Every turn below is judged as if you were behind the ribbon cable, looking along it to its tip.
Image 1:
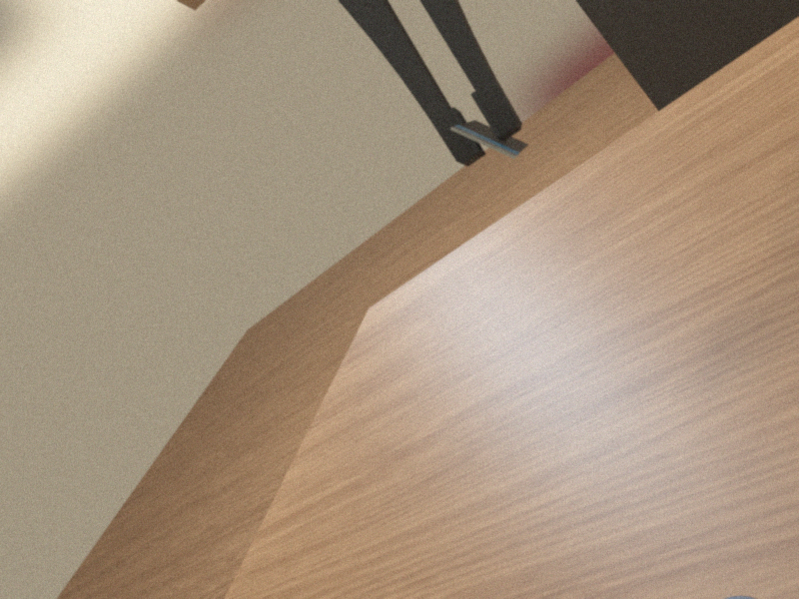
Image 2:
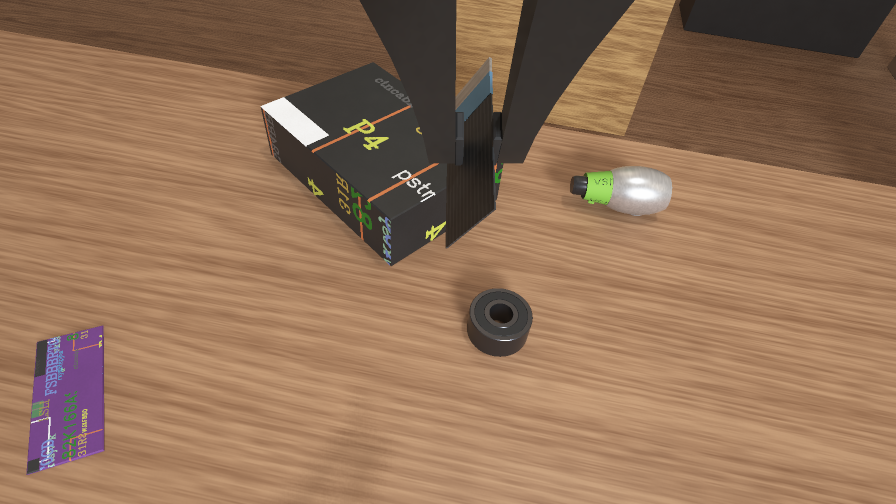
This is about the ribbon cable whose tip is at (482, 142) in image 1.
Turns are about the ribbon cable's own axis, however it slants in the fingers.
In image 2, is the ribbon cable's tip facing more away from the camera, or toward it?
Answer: Away
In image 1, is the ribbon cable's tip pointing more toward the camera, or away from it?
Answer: Toward
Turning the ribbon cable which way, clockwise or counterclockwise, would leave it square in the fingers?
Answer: Counterclockwise
